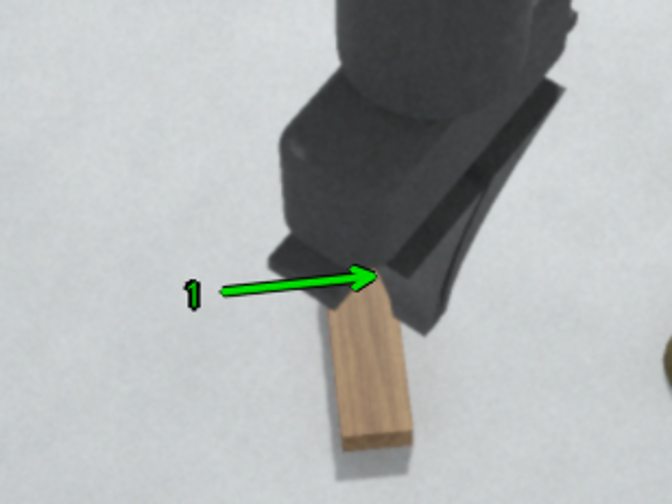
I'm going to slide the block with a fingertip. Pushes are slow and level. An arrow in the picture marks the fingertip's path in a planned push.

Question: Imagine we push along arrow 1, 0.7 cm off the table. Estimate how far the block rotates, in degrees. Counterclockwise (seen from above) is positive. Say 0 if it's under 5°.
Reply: -30

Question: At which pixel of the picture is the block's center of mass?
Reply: (367, 355)

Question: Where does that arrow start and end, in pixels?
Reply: From (224, 291) to (371, 276)
